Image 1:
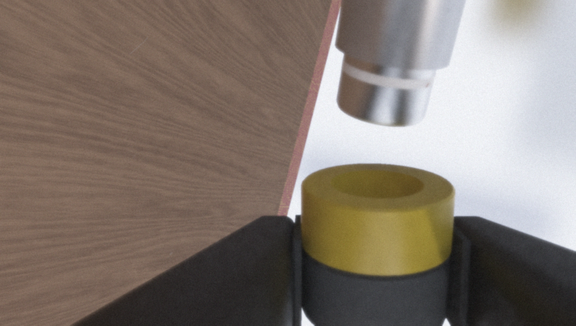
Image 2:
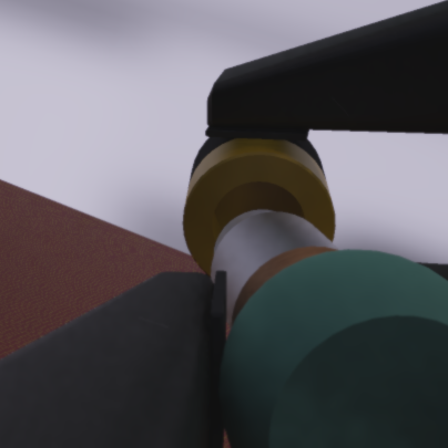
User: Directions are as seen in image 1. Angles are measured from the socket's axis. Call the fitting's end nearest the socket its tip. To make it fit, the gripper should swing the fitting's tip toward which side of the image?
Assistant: Right

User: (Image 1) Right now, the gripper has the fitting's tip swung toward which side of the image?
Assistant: Left

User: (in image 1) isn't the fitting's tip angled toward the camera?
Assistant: no

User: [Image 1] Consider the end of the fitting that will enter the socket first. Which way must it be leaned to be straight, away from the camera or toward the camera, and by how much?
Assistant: Toward the camera, 9.2°

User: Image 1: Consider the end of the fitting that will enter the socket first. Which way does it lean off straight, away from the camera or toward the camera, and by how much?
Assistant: Away from the camera, 9.2°
